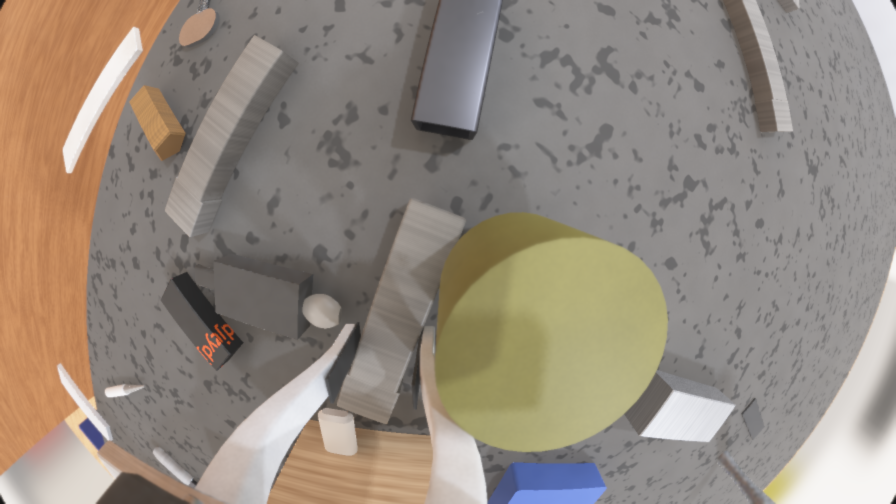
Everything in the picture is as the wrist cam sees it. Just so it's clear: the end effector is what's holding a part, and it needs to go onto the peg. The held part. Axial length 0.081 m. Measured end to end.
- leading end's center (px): (364, 405)
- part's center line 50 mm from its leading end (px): (404, 296)
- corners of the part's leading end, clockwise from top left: (345, 387), (391, 404), (386, 425), (335, 406)
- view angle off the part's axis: 50°
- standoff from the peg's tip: 0.0045 m
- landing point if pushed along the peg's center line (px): (365, 414)
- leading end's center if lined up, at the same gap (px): (333, 404)
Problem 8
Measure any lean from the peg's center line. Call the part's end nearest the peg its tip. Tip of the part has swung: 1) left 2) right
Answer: 1
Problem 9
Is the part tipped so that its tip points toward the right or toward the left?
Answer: Its tip points toward the left.
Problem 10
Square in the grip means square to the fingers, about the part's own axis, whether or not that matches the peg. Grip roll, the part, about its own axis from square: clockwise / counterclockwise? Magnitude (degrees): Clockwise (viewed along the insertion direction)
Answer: counterclockwise, 1°
